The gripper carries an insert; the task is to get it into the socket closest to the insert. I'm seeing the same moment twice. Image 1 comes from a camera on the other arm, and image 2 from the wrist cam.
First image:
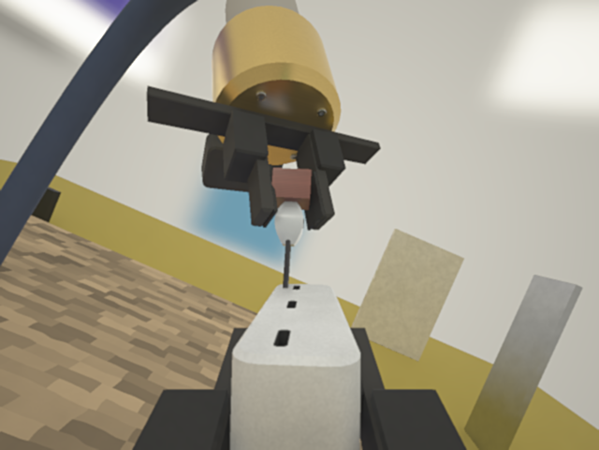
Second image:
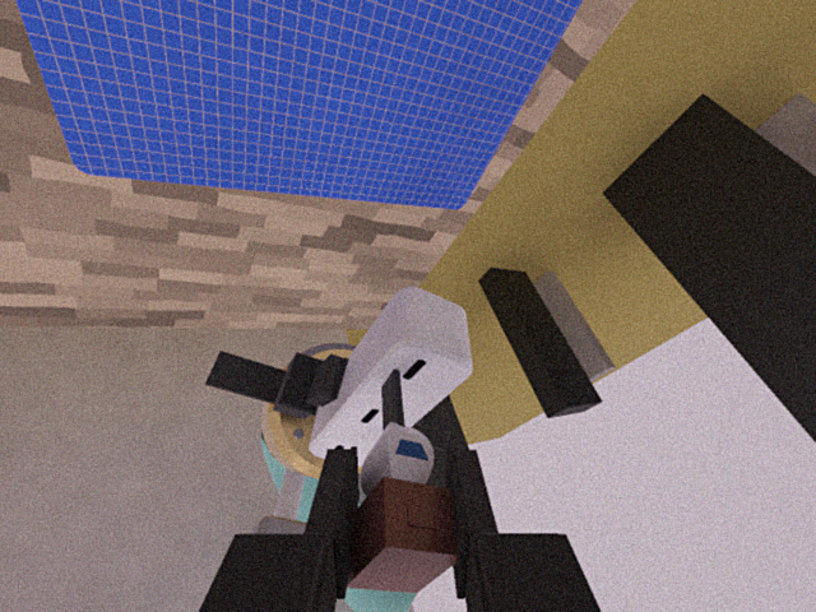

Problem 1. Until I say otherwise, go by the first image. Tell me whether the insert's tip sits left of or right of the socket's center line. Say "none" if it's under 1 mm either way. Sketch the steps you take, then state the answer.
Tip at (285, 288), socket at (296, 287)
Gap along the axis ≈ 0.9 mm
Pushed straight in, it lands at (285, 290)
Its miss has a component of 11.1 px left
Scale that way ≈ 2.13 px/mm
Offset = 11.1 / 2.13 = 5.2 mm
Answer: left

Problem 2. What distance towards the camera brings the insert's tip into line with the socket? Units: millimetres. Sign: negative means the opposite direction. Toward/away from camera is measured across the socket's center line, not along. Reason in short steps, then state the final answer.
The first image: tip at (285, 288), socket at (296, 287)
The second image: tip at (390, 379), socket at (414, 369)
Let g be the gap along the axis, d the offset away from the first image's camera, and s the offset to the right in the first image
s ≈ -5.2 mm
In the first image it looks -0.3 mm out along the axis: 0.98 g + 0.18 d = -0.3
In the second image it looks 3.1 mm out along the axis: 0.8 g - 0.54 d + 0.26 s = 3.1
Solving: g = 0.9 mm, d = -6.8 mm
Answer: -6.8

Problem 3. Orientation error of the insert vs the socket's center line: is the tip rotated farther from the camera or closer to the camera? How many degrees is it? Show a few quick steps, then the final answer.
If it were straight, the insert would be seen about 79° from end-on
It's seen about 89° from end-on
Its rear end leans 89 - 79 = 10° farther from the camera, so its tip points closer to the camera
Answer: closer, 10°

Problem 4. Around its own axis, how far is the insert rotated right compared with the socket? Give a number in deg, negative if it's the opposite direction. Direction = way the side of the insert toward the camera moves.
+2

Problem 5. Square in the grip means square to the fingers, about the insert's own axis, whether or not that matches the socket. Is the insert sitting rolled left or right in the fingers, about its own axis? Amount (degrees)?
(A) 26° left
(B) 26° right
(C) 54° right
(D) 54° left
A

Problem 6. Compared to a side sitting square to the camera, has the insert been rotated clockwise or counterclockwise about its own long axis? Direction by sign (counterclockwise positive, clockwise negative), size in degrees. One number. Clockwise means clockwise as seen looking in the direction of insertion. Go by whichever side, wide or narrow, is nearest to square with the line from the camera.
-3

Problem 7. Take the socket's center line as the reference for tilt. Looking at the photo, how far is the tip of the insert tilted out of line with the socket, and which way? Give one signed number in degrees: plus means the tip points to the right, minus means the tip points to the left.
-3°

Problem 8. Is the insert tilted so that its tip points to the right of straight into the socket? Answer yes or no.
no

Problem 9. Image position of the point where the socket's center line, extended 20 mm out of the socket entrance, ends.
(297, 245)

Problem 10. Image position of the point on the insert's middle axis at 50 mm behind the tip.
(292, 184)

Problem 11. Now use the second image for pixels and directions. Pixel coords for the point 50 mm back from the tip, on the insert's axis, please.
(401, 551)

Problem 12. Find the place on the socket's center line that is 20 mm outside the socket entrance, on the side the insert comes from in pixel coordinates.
(413, 428)

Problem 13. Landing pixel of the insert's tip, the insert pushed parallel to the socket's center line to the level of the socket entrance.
(390, 376)
